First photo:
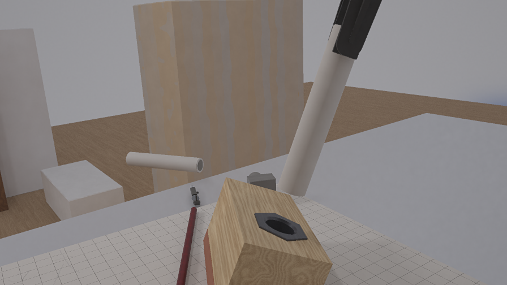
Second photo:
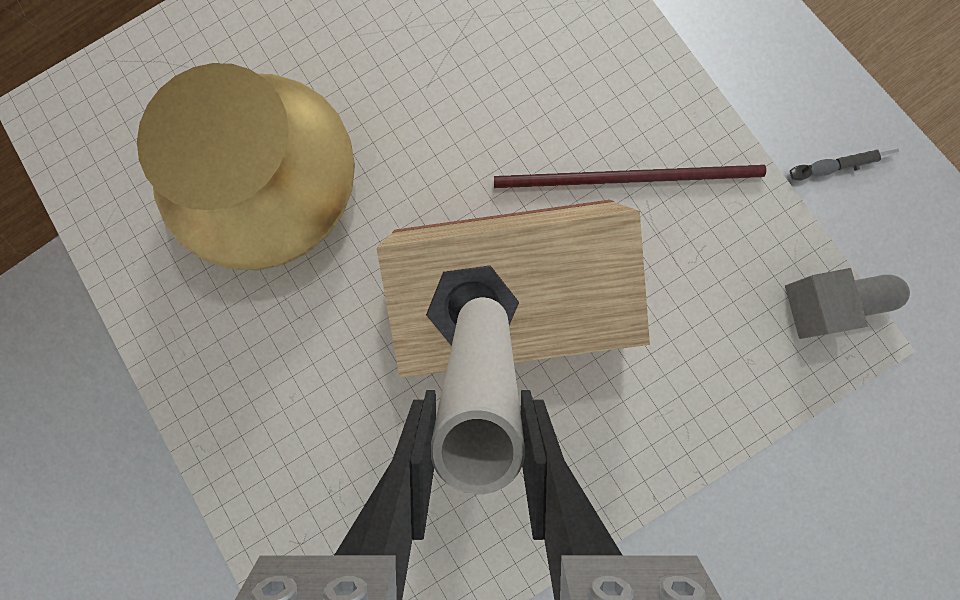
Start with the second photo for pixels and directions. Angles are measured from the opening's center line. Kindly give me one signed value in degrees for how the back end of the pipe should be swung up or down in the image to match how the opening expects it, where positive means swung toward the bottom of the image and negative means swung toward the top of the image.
+2°

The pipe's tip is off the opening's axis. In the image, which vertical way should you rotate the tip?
Up

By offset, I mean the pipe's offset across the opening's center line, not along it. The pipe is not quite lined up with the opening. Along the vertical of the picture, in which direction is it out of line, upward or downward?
Upward

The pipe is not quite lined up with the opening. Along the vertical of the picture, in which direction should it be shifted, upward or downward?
Downward

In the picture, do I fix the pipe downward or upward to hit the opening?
Fix it downward in the picture.

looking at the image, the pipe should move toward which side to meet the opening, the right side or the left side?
the left side

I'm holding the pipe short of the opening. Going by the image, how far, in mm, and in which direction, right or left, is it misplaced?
4 mm, right
